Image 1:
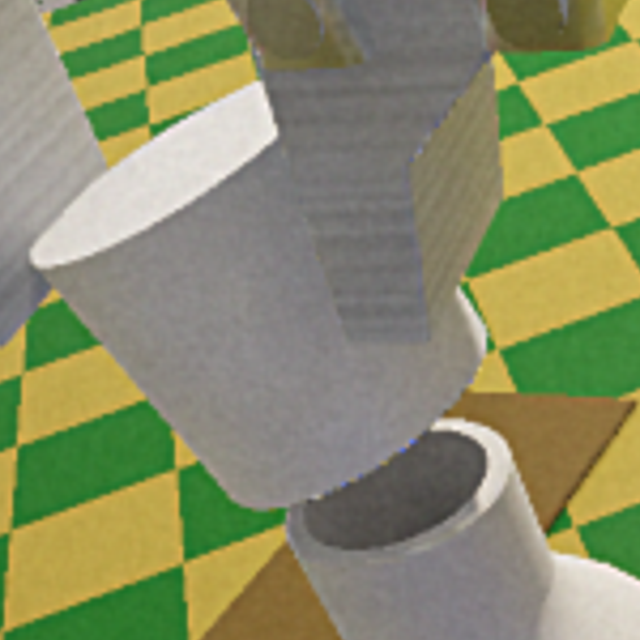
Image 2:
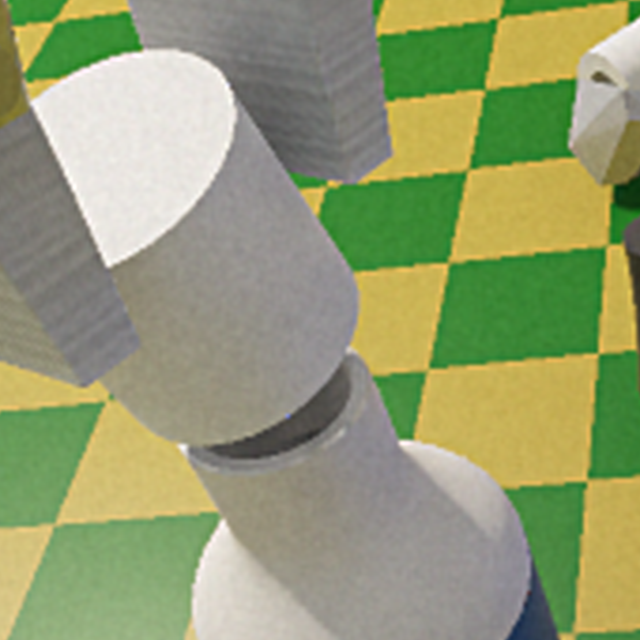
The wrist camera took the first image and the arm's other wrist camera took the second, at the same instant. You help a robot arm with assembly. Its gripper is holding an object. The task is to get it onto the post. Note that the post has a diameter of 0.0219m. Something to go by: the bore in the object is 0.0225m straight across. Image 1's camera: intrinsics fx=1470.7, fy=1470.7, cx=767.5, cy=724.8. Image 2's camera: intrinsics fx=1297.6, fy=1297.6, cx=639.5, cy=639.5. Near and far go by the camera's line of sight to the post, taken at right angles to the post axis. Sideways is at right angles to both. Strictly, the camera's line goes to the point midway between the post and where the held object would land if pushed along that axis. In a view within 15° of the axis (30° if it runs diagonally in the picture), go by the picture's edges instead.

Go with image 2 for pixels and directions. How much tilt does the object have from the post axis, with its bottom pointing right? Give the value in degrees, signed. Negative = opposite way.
10
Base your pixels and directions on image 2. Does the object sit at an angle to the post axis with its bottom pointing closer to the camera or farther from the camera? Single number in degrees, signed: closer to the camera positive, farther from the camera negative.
-7
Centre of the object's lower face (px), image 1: (357, 410)
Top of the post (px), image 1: (395, 487)
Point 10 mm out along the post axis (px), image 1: (351, 396)
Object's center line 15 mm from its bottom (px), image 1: (250, 264)
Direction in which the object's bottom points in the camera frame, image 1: [0.41, 0.66, 0.63]
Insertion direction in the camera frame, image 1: [0.21, 0.68, 0.70]
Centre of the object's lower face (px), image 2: (241, 338)
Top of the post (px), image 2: (272, 400)
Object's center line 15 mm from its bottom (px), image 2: (156, 236)
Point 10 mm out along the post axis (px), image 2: (235, 327)
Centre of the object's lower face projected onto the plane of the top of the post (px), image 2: (272, 400)
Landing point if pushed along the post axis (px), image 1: (395, 487)
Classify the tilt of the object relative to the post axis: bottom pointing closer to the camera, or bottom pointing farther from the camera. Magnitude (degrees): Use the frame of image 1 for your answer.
7 degrees closer
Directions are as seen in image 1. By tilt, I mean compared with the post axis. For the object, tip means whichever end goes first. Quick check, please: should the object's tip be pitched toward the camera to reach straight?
No
